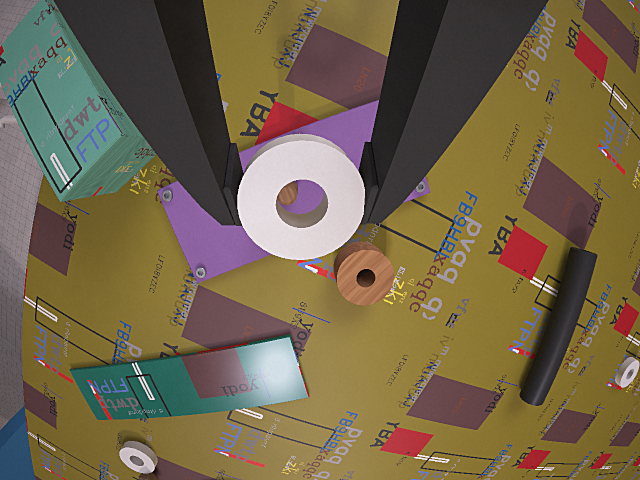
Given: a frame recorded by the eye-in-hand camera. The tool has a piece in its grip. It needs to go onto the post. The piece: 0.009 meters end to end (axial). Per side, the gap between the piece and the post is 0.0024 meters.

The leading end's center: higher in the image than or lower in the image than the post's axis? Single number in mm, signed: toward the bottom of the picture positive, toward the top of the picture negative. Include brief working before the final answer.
Leading end at [300, 191], post at [286, 195]
Gap along the axis ≈ 43.5 mm
Pushed straight on, it lands at [300, 184]
Its miss has a component of 10.0 px toward the top of the picture
Scale that way ≈ 2.49 px/mm
Offset = 10.0 / 2.49 = 4.0 mm
Answer: -4.0
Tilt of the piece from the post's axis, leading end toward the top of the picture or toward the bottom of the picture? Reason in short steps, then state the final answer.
Leading end at [300, 191]
10 mm back along its center line: [302, 206]
If it were straight, that would be at [300, 194]
The difference has a component of 11.6 px toward the bottom of the picture
At about 4.05 px/mm, that's 11.6 / 4.05 = 2.9 mm
Its back end leans asin(2.9 / 10) = 17° that way, so its leading end points toward the top of the picture
Answer: Up
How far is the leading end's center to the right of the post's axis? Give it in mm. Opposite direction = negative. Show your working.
Leading end at [300, 191], post at [286, 195]
Gap along the axis ≈ 43.5 mm
Pushed straight on, it lands at [300, 184]
Its miss has a component of 13.7 px right
Scale that way ≈ 2.5 px/mm
Offset = 13.7 / 2.5 = 5.5 mm
Answer: 5.5
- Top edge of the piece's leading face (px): [300, 133]
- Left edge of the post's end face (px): [278, 195]
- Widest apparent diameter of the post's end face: 16 px
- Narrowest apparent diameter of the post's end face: 16 px
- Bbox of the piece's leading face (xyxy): [240, 133, 358, 243]
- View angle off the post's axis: 5°
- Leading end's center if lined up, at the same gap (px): [280, 206]
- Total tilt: 17°
